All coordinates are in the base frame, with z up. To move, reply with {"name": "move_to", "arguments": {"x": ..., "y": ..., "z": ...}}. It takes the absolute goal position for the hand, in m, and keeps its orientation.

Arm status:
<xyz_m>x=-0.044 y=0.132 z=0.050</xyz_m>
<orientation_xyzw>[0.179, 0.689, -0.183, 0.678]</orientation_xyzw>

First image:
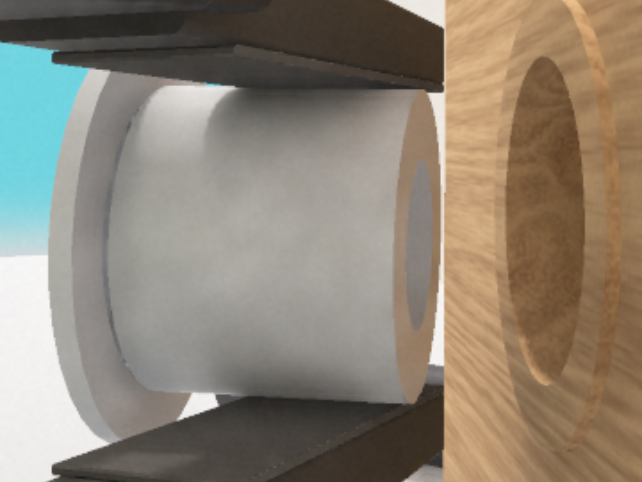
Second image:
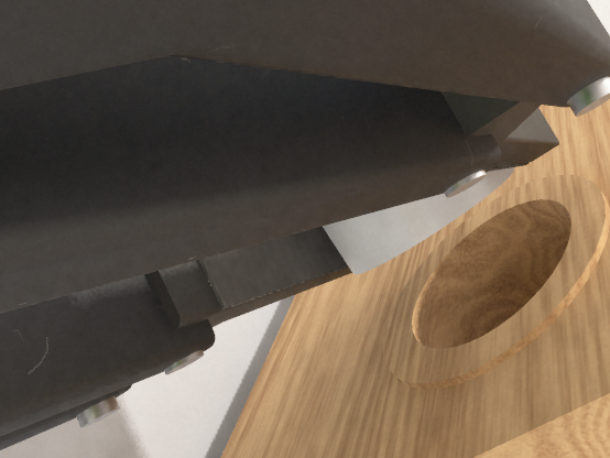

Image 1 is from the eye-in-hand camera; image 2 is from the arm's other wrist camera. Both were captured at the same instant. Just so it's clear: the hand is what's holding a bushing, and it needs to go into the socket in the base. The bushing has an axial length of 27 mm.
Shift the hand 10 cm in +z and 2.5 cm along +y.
{"name": "move_to", "arguments": {"x": -0.044, "y": 0.157, "z": 0.150}}
